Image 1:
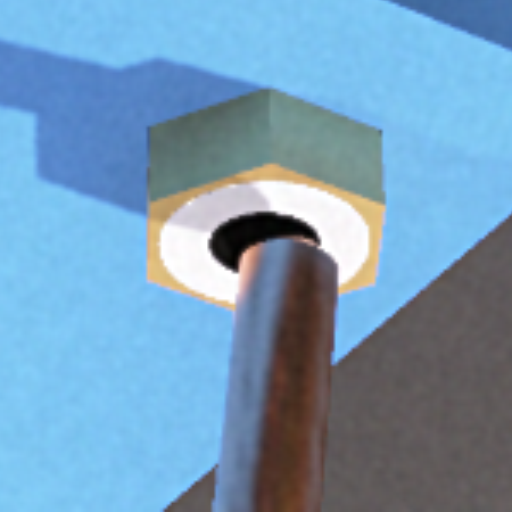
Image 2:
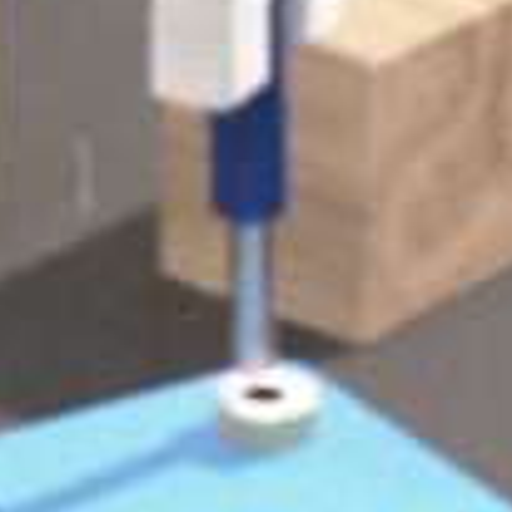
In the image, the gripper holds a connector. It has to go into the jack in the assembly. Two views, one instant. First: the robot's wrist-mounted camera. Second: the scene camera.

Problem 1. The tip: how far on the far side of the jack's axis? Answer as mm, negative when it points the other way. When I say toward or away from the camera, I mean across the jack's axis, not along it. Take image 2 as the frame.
2
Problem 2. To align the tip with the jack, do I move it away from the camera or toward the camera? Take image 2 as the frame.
toward
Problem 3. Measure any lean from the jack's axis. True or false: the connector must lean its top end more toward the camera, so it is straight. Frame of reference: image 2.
False
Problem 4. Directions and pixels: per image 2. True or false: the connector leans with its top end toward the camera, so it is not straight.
True
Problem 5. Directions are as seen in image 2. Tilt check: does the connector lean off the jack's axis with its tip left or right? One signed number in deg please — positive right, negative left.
3
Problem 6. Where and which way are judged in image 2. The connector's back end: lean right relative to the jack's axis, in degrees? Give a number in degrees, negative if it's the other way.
-3
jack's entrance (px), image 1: (264, 243)
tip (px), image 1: (290, 256)
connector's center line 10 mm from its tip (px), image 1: (270, 477)
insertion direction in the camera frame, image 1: [-0.01, -0.71, 0.71]
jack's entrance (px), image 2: (264, 394)
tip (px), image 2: (254, 371)
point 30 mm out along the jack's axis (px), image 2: (272, 99)
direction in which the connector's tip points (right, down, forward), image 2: [0.03, 0.81, 0.59]
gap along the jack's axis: 2 mm
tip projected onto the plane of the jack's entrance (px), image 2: (254, 387)
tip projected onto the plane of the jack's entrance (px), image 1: (289, 222)
